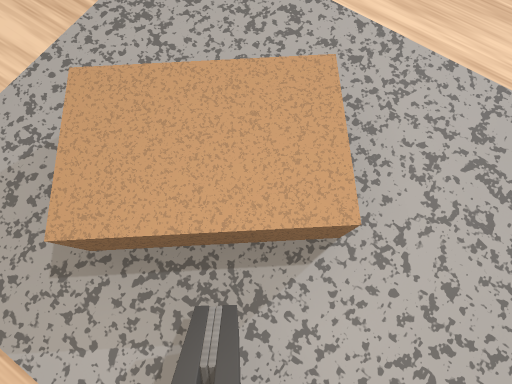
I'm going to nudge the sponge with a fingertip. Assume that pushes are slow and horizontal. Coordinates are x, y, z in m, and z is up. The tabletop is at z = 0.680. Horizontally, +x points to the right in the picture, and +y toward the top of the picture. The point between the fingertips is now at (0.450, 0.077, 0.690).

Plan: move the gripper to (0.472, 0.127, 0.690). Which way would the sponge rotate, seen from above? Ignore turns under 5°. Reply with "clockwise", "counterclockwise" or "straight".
counterclockwise

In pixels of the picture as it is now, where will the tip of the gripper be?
(273, 192)

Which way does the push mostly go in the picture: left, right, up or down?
up
